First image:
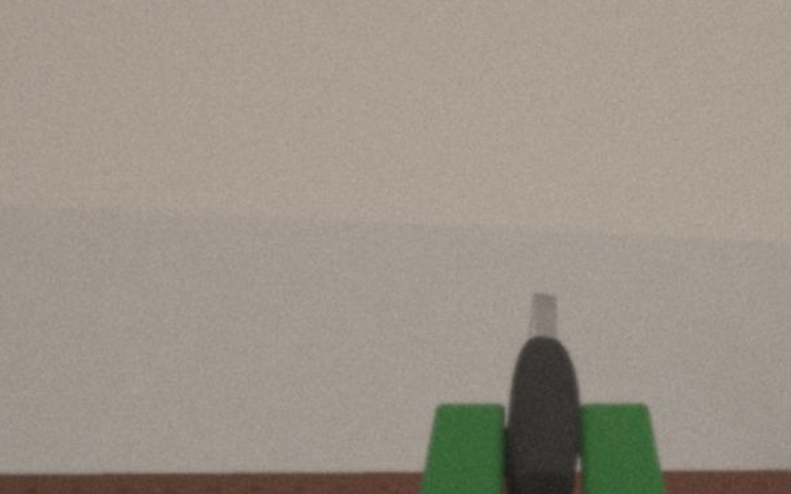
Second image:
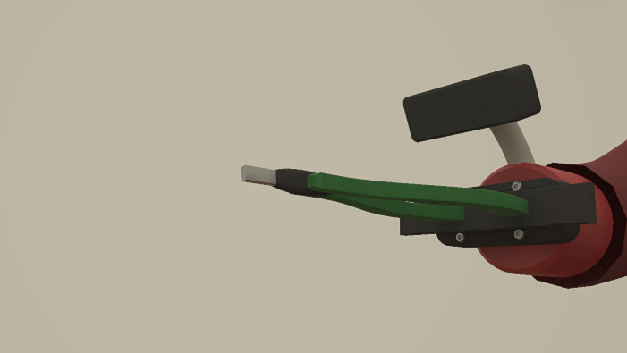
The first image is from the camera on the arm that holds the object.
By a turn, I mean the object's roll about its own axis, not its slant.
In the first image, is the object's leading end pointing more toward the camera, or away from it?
Away
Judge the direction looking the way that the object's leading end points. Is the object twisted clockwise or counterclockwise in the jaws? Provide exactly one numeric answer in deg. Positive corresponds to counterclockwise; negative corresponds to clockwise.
-6
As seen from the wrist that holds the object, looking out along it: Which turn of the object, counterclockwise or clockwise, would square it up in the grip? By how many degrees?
Counterclockwise, 6°
